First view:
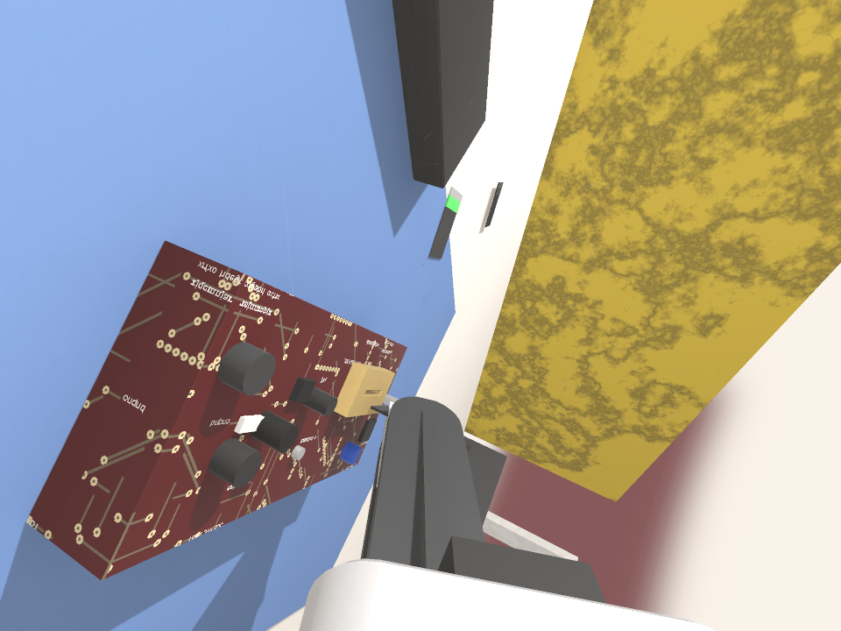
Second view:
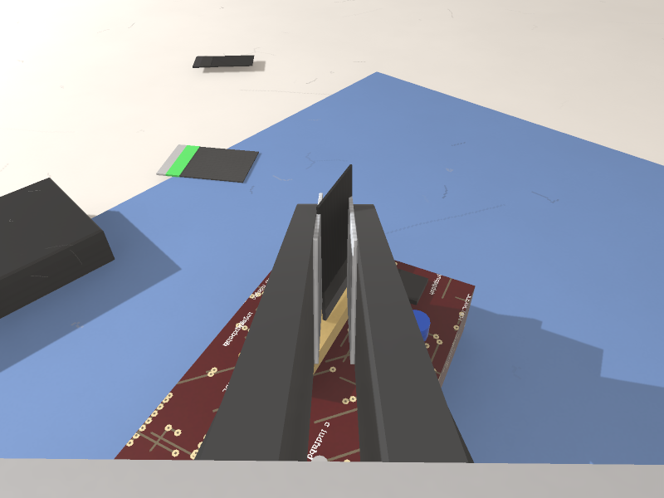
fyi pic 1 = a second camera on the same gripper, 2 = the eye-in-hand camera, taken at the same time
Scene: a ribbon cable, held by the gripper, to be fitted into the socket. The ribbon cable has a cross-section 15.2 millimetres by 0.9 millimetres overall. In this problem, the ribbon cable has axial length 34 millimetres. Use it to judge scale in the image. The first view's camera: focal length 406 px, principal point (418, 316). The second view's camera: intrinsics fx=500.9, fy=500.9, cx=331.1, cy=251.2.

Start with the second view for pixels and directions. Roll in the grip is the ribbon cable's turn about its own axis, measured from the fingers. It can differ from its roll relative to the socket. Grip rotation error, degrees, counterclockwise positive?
-25.6°

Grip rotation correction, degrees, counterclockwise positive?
+25.6°

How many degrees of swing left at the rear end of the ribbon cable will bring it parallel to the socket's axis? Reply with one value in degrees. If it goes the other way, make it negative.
-1.2

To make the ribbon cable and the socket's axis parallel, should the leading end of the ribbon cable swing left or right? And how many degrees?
1.2 deg left

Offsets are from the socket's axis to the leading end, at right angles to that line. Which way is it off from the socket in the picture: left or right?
Right

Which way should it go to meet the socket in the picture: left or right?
Left

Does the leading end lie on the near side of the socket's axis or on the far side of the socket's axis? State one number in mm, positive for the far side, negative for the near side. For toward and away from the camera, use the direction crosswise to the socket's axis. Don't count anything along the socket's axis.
6.0

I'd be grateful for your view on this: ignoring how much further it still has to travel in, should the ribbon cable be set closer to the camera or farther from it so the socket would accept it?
closer

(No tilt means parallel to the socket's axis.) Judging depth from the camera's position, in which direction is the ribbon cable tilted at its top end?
Toward the camera's position

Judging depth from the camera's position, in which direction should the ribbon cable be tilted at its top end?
Away from the camera's position
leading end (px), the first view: (378, 406)
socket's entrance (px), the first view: (373, 392)
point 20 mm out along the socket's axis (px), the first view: (428, 418)
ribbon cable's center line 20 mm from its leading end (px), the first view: (429, 431)
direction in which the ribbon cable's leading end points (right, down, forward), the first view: [-0.88, -0.35, 0.31]
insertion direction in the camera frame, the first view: [-0.89, -0.35, 0.27]
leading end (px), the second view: (338, 297)
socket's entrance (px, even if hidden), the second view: (302, 320)
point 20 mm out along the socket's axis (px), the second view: (297, 257)
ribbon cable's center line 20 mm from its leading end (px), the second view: (336, 237)
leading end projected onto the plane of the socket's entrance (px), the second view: (338, 299)
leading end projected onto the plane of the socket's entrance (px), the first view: (377, 405)

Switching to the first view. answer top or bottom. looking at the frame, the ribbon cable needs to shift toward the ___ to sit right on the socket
top

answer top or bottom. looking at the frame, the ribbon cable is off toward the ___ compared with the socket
bottom

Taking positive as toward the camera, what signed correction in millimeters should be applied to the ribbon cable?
+10.1 mm
